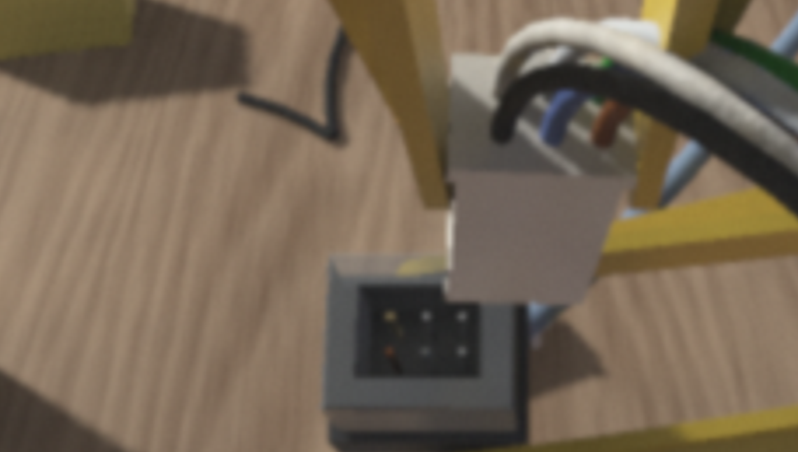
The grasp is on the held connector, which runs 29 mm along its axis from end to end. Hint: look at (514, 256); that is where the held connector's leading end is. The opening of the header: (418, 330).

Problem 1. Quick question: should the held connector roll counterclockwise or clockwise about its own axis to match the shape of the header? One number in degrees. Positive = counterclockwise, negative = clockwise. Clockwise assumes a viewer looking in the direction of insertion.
0
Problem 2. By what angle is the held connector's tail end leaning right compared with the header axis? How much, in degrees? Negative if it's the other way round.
+7
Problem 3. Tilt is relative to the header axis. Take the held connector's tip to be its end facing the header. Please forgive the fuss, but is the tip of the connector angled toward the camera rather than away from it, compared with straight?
Yes
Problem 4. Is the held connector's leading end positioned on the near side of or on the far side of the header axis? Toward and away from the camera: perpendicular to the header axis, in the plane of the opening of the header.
Far side
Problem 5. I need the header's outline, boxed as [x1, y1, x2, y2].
[353, 283, 482, 378]
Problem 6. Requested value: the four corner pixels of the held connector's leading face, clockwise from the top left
(449, 208), (579, 213), (582, 306), (446, 302)
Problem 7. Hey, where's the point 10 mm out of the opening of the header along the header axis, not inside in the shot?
(408, 305)
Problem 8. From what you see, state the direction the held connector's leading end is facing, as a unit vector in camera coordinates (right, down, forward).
[-0.13, 0.44, 0.89]
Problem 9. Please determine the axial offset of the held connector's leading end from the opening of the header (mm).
11
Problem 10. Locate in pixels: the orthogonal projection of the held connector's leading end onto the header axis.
(407, 301)
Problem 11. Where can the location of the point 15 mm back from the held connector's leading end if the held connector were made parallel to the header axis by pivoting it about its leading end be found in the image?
(511, 204)
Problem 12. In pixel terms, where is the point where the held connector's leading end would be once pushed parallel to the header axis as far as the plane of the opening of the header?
(516, 288)
